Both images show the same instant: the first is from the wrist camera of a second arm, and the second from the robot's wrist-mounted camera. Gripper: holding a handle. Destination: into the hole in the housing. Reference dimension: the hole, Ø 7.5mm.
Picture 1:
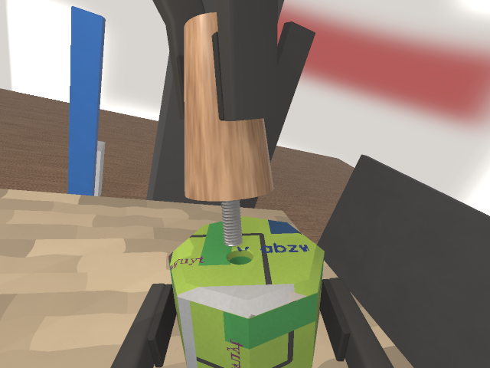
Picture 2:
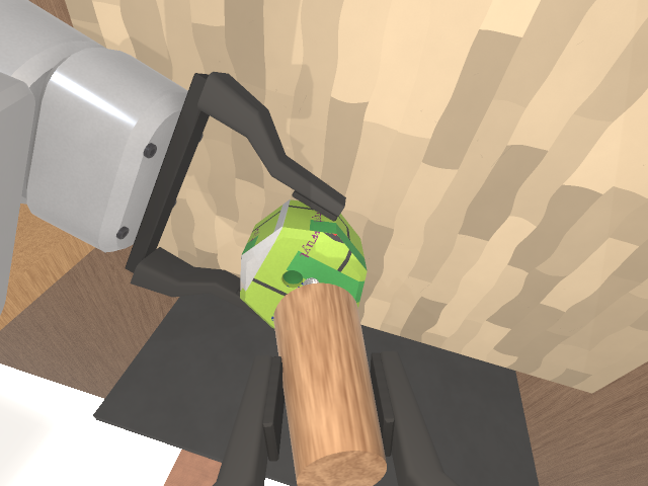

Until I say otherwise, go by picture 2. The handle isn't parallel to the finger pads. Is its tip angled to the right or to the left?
Left
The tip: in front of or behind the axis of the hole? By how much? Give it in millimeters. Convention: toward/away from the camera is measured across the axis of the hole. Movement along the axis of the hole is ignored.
Behind, 1 mm
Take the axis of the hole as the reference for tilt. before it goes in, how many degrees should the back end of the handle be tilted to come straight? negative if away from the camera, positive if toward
+2°
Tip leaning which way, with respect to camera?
Toward the camera.
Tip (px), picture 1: (233, 242)
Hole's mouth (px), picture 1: (240, 256)
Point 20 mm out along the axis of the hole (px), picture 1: (237, 191)
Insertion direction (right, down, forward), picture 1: [0.03, 0.95, 0.31]
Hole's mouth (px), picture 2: (292, 279)
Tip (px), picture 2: (311, 284)
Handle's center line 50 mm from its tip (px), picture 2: (332, 417)
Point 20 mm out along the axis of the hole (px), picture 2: (286, 317)
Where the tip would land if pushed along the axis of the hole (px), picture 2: (311, 283)
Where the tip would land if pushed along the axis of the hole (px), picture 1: (233, 244)
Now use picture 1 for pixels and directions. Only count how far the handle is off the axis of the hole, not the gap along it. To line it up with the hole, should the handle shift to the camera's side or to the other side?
the camera's side
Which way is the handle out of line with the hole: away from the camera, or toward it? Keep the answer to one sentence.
It is out of line away from the camera.
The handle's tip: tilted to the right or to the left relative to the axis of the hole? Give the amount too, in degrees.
Right, 1°
